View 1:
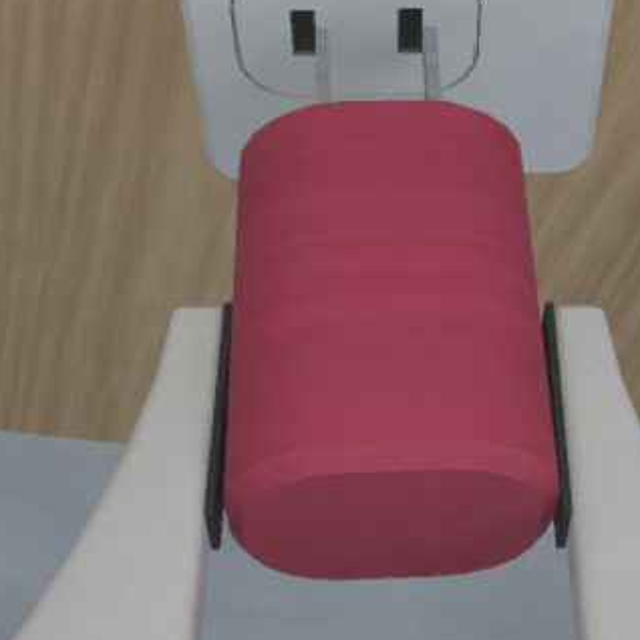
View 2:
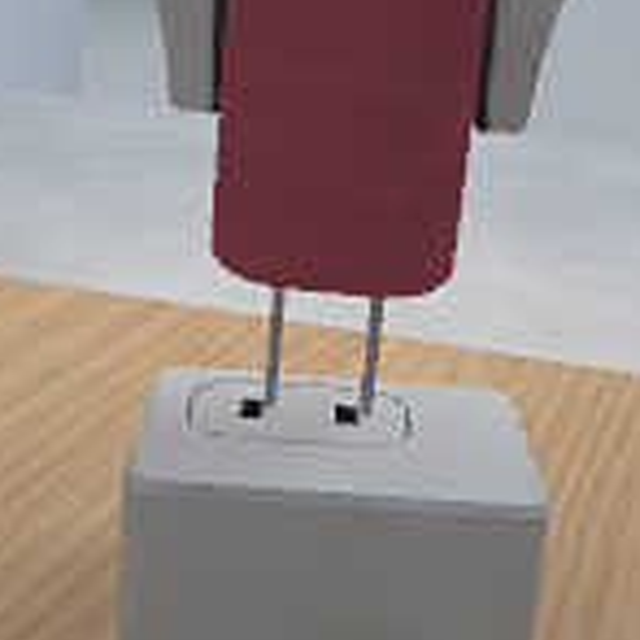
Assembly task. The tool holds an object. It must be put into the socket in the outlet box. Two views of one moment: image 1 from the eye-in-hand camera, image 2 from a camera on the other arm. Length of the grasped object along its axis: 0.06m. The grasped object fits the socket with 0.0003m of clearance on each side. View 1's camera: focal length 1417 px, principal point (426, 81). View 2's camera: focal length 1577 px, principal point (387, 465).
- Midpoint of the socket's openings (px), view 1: (356, 32)
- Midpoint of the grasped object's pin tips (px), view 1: (376, 43)
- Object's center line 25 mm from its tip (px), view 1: (382, 216)
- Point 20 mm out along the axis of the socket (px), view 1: (356, 163)
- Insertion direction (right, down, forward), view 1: [-0.03, -0.75, 0.67]
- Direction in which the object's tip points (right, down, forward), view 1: [-0.05, -0.77, 0.64]
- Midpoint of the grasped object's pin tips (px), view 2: (317, 403)
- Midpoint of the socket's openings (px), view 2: (299, 411)
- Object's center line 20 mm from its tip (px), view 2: (332, 257)
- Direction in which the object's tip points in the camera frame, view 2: [-0.11, 0.92, 0.38]
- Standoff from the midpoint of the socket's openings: 1.5 mm
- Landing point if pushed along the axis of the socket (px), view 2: (317, 414)
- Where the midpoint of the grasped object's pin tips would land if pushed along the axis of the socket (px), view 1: (376, 34)

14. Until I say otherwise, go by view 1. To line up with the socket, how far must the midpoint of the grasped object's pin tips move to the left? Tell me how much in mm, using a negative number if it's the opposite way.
2.3

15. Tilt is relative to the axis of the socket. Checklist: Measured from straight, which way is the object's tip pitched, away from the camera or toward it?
The tip is pitched 2° toward the camera.

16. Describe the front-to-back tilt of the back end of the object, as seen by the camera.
Leaning away from the camera
